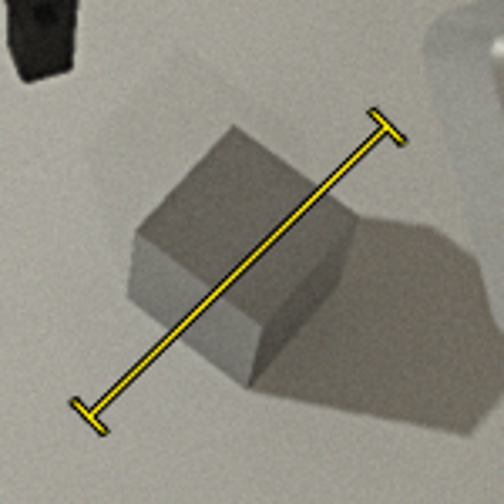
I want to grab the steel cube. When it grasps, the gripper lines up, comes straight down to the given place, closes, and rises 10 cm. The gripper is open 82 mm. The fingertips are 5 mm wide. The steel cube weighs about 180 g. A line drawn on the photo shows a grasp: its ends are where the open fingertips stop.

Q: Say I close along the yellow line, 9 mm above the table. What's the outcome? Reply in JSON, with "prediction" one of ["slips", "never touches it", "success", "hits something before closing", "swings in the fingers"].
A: {"prediction": "success"}
